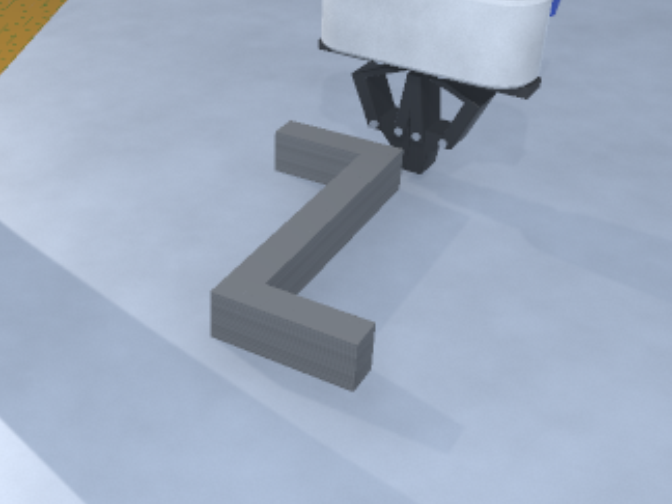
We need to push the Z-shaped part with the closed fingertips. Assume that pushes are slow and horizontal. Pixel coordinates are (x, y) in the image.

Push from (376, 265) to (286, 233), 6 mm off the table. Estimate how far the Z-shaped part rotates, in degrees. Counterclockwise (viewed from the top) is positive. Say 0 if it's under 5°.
0

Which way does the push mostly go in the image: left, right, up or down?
left
